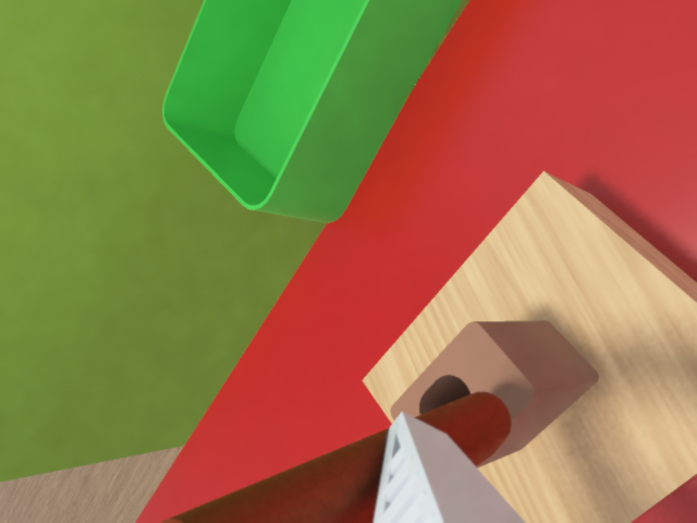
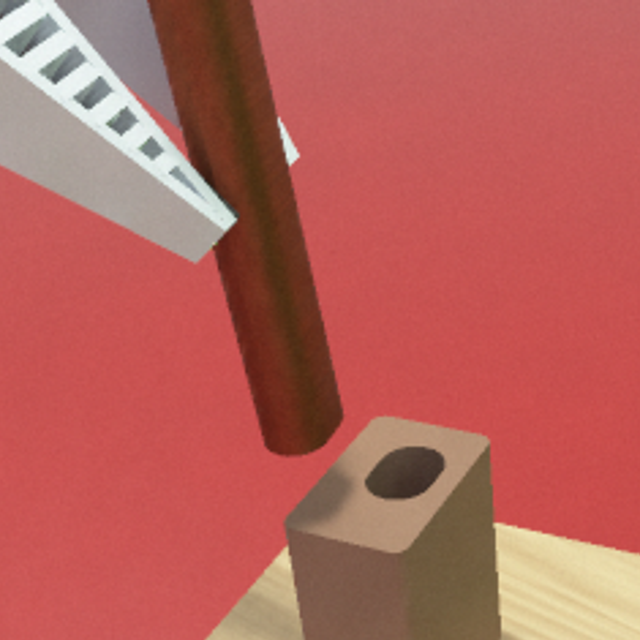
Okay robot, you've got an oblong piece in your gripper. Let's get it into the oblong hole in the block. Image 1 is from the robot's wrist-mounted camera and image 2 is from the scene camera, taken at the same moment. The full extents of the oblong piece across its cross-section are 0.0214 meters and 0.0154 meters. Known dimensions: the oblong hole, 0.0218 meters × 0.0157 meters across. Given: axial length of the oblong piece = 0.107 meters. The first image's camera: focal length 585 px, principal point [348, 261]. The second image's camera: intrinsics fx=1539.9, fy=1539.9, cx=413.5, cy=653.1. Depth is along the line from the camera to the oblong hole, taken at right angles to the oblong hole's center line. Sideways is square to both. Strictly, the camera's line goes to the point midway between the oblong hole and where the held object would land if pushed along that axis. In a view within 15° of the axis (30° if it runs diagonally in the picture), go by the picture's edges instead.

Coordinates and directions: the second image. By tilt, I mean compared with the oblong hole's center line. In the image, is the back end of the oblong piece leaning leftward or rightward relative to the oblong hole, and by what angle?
Leftward, 4°
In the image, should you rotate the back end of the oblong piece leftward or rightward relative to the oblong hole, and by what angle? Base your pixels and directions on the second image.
Rightward, 4°
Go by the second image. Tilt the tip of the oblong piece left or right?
Left
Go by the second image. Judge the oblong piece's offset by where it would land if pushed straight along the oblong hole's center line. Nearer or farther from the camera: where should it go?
farther
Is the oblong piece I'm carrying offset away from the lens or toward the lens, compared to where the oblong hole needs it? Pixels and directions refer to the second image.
It's offset toward the lens.
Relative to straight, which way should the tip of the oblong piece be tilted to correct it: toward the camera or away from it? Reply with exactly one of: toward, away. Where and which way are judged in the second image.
away
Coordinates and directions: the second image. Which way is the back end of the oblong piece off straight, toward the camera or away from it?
Away from the camera, by 3°.
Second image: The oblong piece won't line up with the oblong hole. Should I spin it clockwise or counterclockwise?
Spin it 6° clockwise.
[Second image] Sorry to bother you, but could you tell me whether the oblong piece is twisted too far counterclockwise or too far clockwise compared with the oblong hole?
Counterclockwise
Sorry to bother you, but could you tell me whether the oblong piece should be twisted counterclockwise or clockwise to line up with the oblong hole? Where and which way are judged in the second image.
Clockwise
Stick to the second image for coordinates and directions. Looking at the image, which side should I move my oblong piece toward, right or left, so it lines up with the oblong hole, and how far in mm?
Right, 21.1 mm
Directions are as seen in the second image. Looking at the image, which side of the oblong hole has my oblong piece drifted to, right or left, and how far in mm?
Left, 21.1 mm
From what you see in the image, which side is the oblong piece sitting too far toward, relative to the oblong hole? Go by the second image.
The left
